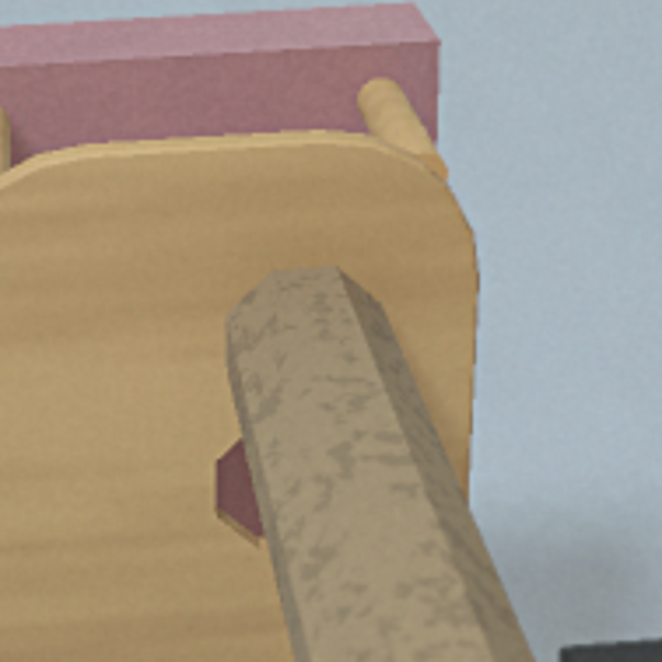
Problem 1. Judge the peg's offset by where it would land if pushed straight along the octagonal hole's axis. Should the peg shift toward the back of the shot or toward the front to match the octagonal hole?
Toward the back
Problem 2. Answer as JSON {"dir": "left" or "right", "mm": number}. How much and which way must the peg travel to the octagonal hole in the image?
{"dir": "left", "mm": 5}
